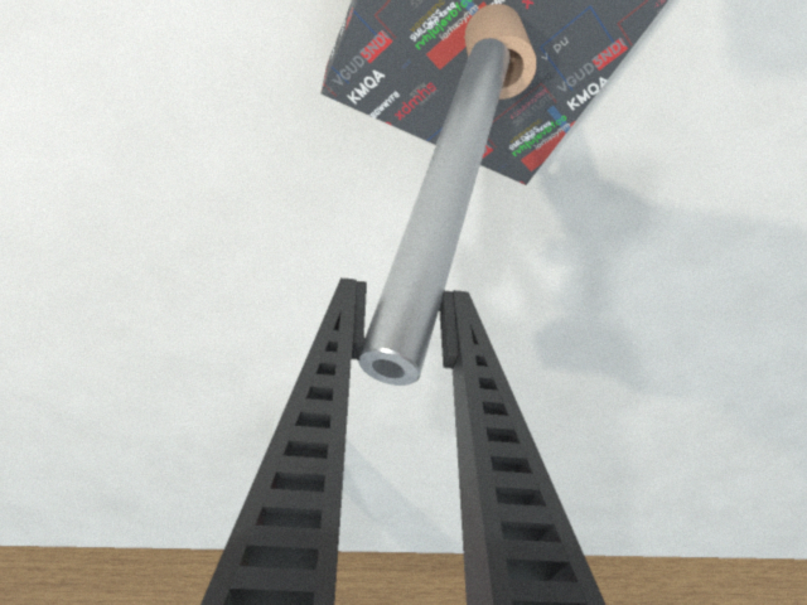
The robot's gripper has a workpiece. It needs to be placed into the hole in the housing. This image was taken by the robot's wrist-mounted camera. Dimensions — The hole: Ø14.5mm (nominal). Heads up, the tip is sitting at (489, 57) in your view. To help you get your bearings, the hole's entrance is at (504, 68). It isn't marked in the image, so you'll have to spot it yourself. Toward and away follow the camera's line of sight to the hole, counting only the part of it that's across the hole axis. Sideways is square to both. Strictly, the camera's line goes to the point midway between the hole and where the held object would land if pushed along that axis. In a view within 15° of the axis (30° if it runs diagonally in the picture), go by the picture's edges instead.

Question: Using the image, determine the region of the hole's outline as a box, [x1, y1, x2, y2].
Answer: [484, 48, 523, 87]
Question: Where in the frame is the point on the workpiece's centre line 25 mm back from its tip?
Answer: (477, 96)
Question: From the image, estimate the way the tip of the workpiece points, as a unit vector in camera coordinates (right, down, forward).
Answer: [0.26, -0.77, 0.59]
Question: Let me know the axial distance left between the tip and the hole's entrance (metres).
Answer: 0.0022 m
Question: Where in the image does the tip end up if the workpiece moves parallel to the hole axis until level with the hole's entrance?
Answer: (489, 55)
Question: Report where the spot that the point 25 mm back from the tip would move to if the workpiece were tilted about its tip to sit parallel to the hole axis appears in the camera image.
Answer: (498, 89)
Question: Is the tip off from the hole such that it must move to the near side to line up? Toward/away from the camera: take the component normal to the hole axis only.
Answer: No
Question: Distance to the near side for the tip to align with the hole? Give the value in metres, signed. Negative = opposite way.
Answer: -0.0068
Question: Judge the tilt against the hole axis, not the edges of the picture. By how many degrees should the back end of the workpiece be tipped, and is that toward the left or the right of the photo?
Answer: 16.4°, toward the right.
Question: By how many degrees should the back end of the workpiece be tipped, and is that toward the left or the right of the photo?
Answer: 16.4°, toward the right.
